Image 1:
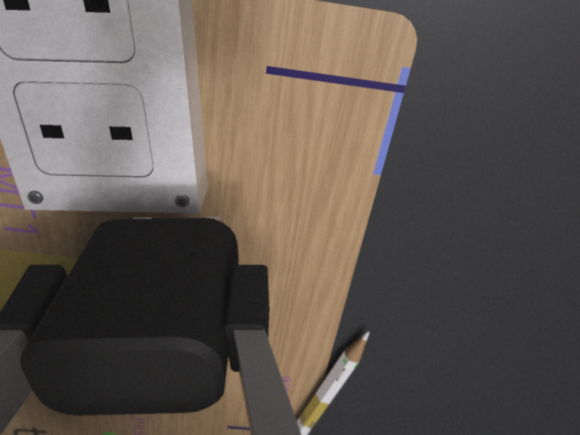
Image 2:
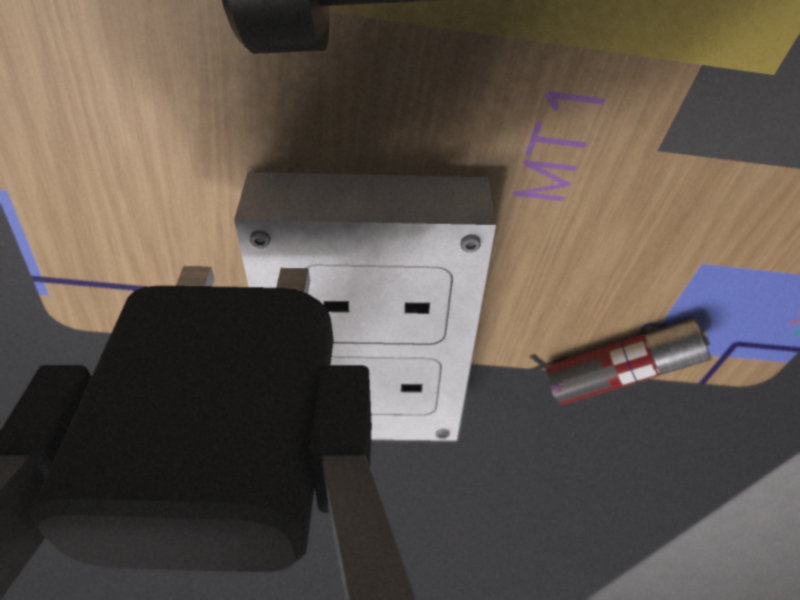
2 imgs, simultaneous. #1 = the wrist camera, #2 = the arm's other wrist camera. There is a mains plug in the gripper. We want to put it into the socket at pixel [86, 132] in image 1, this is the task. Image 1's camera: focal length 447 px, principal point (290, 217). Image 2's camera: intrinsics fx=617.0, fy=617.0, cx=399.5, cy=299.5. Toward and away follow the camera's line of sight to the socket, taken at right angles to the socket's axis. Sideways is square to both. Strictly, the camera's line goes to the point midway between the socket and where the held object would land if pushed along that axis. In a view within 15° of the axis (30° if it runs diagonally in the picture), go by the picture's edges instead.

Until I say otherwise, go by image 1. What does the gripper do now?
Move the mains plug 38 mm left and 4 mm towards the camera. Then slide it straight in.

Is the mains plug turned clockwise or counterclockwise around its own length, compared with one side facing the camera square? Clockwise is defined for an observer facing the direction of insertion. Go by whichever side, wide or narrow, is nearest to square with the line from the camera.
counterclockwise
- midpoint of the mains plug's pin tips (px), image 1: (177, 221)
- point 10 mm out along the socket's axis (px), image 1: (73, 145)
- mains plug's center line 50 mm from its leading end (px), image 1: (138, 339)
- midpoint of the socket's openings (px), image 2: (376, 307)
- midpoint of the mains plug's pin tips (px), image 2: (247, 271)
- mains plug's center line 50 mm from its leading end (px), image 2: (191, 474)
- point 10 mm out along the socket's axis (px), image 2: (375, 335)
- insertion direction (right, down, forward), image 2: [0.00, -0.73, 0.68]
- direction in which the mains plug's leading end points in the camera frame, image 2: [0.03, -0.73, 0.68]
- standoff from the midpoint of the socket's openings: 13 mm
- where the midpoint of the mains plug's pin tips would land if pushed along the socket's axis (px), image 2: (256, 235)
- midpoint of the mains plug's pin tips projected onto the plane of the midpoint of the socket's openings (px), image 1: (185, 201)

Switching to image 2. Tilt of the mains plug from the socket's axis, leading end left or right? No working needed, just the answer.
right

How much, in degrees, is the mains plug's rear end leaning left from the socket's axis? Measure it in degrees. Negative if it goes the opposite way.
2
